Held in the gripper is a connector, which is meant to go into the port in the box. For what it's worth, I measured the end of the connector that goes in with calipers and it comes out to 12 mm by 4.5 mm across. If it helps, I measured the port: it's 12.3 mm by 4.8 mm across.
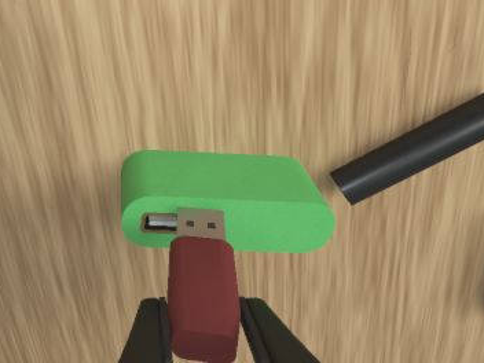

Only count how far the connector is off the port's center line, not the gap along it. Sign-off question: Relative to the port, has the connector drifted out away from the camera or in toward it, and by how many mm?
In toward the camera, 2.4 mm
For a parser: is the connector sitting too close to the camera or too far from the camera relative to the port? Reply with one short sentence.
It is too close to the camera.
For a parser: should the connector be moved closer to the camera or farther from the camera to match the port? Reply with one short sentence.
It should be moved farther from the camera.
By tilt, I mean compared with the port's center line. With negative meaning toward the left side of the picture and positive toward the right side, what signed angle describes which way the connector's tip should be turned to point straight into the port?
-9°
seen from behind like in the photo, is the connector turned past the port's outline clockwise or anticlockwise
anticlockwise
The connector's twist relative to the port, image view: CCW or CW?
CCW
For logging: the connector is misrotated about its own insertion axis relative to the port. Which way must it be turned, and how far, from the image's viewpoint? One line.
clockwise 5 degrees
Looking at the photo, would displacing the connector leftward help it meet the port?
Yes
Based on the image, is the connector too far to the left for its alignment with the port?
No
